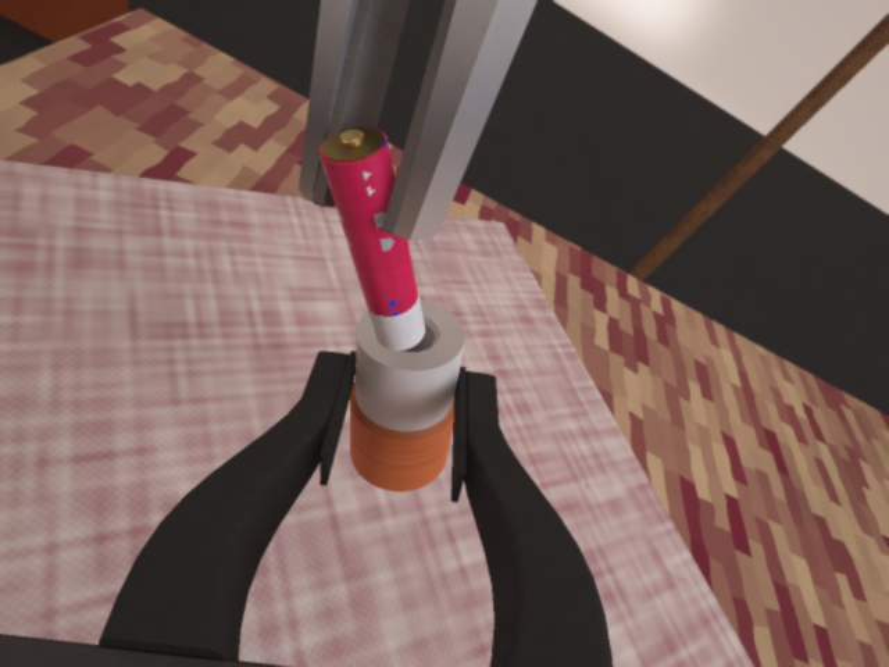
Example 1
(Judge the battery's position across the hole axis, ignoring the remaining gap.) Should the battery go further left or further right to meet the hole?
right
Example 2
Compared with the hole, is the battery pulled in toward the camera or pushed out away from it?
Pulled in
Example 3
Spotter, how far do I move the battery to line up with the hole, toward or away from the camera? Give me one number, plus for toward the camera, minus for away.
-9.3 mm
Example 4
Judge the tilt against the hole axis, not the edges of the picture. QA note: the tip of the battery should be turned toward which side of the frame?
Left
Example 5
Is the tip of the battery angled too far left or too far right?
Too far right
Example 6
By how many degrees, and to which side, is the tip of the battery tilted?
12.6° to the right
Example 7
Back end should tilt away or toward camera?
away
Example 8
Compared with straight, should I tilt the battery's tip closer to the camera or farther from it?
Closer to the camera.
